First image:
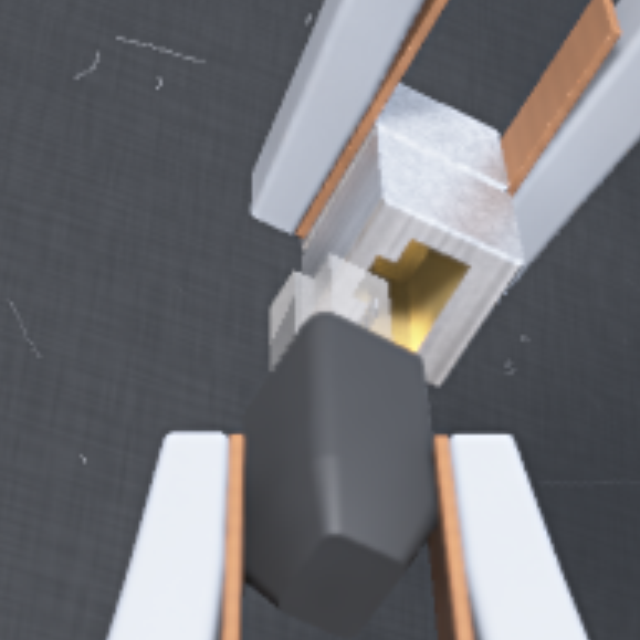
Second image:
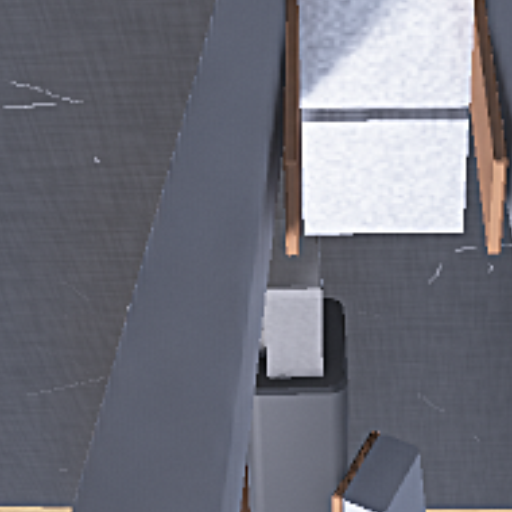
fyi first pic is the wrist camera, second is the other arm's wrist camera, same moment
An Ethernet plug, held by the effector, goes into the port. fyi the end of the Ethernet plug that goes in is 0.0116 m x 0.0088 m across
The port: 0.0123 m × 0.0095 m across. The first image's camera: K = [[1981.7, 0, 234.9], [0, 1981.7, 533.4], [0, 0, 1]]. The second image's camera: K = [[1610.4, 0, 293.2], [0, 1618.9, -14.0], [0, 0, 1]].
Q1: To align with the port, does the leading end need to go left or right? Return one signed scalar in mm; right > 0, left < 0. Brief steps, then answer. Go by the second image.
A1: Leading end at x=291, y=251, port at x=380, y=180
Gap along the axis ≈ 10.9 mm
Pushed straight in, it lands at x=289, y=181
Its miss has a component of 91.3 px left
Scale that way ≈ 8.87 px/mm
Offset = 91.3 / 8.87 = 10.3 mm
Answer: 10.3
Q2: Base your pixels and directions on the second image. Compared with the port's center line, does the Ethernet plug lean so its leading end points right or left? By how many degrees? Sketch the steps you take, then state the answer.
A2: Leading end at x=291, y=251
30 mm back along its center line: x=296, y=424
If it were straight, that would be at x=296, y=424
The difference has a component of 0.0 px right
At about 7.85 px/mm, that's 0.0 / 7.85 = 0.0 mm
Its tail end leans asin(0.0 / 30) = 0° that way
Answer: 0°
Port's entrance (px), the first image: x=412, y=297
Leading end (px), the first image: x=329, y=310
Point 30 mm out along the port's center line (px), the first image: x=429, y=456
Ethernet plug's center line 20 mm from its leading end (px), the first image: x=334, y=420
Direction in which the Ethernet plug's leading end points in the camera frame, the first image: [0.02, -0.60, 0.80]
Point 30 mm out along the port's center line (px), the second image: x=378, y=364
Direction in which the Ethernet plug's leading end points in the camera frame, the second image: [-0.02, -0.82, -0.57]
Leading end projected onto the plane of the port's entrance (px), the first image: x=327, y=258
